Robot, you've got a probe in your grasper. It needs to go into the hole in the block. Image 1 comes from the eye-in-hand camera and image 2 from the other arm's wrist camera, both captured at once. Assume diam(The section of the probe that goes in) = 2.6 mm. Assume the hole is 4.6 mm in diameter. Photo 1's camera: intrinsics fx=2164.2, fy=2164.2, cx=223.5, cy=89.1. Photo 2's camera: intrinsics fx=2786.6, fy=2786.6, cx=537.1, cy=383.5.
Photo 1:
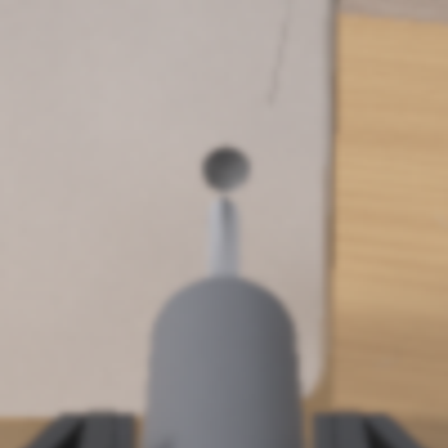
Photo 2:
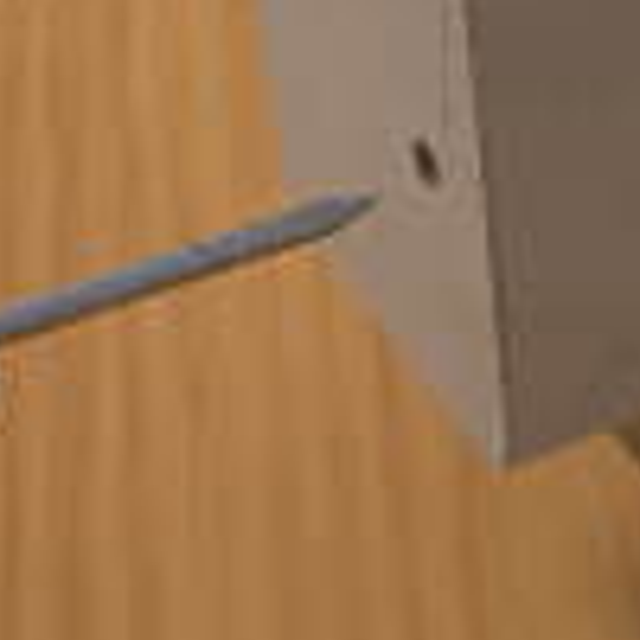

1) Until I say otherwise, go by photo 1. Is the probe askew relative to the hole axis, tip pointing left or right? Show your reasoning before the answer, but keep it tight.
Tip at (223, 197)
30 mm back along its center line: (223, 331)
If it were straight, that would be at (239, 333)
The difference has a component of 15.4 px left
At about 12.99 px/mm, that's 15.4 / 12.99 = 1.2 mm
Its tail end leans asin(1.2 / 30) = 2° that way, so its tip points right
So: Right
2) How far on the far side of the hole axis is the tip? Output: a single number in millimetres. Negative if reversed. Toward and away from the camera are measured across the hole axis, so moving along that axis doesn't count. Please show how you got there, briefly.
Photo 1: tip at (223, 197), hole at (226, 169)
Photo 2: tip at (381, 198), hole at (428, 169)
Let g be the gap along the axis, d the offset away from photo 1's camera, and s the offset to the right in photo 1
s ≈ -0.5 mm
In photo 1 it looks 2.4 mm out along the axis: 0.34 g + 0.94 d = 2.4
In photo 2 it looks 3.9 mm out along the axis: 0.95 g + 0.17 d - 0.26 s = 3.9
Solving: g = 3.8 mm, d = 1.2 mm
So: +1.2
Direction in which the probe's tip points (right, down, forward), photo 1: [0.00, -0.30, 0.96]
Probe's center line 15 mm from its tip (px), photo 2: (184, 265)
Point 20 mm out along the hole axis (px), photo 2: (169, 266)
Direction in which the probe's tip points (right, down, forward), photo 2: [0.90, -0.33, 0.29]
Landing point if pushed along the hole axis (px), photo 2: (427, 180)
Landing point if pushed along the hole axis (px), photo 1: (222, 183)
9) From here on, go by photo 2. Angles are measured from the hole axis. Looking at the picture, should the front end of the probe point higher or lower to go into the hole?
higher
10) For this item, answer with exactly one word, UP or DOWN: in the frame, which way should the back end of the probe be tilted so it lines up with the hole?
DOWN
